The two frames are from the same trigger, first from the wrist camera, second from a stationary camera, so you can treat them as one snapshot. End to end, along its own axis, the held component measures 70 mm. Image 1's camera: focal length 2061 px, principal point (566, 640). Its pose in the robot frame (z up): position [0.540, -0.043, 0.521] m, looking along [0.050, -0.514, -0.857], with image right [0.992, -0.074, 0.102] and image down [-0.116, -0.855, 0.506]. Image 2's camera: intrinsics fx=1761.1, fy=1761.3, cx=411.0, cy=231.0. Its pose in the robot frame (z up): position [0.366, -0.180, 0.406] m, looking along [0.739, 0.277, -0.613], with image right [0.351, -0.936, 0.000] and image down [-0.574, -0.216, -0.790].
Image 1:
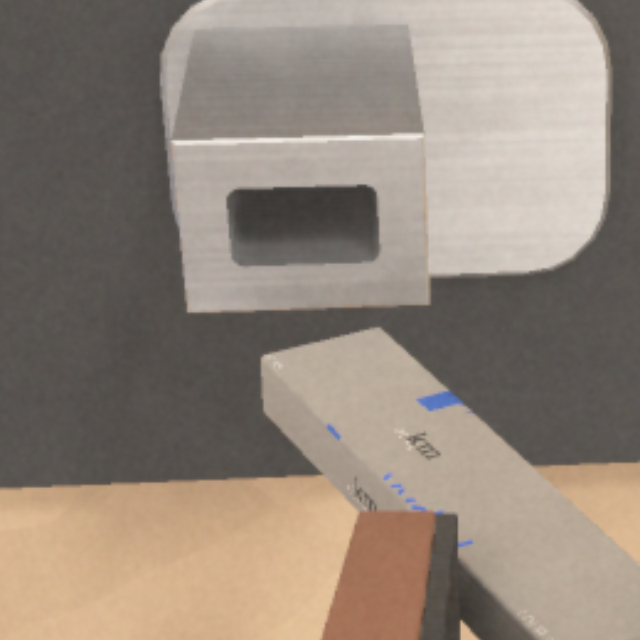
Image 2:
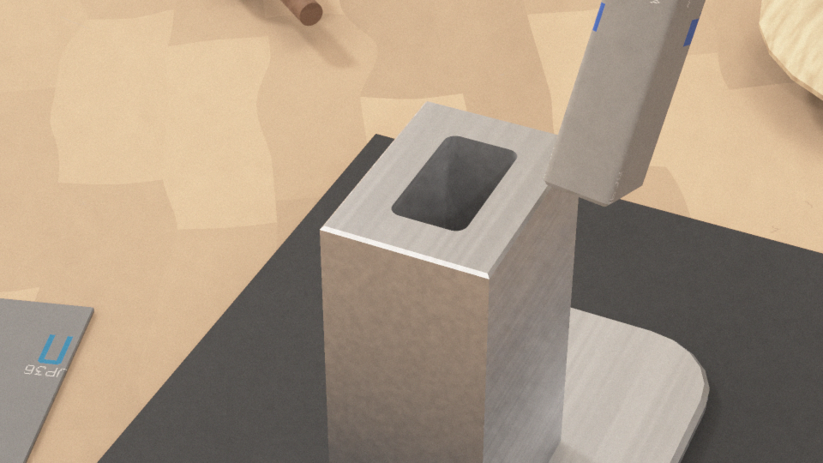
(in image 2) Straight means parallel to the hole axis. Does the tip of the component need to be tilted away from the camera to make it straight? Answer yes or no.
yes

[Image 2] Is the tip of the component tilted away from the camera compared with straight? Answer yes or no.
no

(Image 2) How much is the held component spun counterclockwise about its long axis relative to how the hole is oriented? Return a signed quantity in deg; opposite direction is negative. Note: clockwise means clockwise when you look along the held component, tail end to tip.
0

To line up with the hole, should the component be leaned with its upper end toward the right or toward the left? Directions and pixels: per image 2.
Its upper end should be leaned toward the left.

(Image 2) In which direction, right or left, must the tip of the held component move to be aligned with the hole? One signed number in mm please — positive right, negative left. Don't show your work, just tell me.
-16.2

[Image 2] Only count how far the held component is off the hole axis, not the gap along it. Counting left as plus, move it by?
16.2 mm

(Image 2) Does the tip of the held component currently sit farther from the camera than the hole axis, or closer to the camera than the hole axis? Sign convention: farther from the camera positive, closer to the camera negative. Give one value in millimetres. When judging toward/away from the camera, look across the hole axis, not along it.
-4.8

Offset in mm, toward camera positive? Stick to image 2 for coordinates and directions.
4.8 mm
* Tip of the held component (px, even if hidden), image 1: (321, 368)
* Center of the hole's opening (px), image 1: (304, 226)
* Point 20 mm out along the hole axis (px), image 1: (302, 286)
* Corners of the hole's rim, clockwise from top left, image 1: (225, 189), (377, 184), (380, 262), (231, 267)
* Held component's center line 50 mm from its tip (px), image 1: (530, 573)
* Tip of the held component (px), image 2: (593, 185)
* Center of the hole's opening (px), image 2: (455, 181)
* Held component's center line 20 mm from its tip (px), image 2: (648, 21)
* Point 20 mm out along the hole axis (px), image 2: (458, 38)
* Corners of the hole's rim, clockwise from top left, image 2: (449, 133), (521, 152), (462, 233), (386, 212)
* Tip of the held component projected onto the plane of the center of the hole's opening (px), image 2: (591, 212)
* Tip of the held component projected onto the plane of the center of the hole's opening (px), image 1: (321, 356)

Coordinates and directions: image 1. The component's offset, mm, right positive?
2.3 mm

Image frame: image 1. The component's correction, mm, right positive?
-2.3 mm
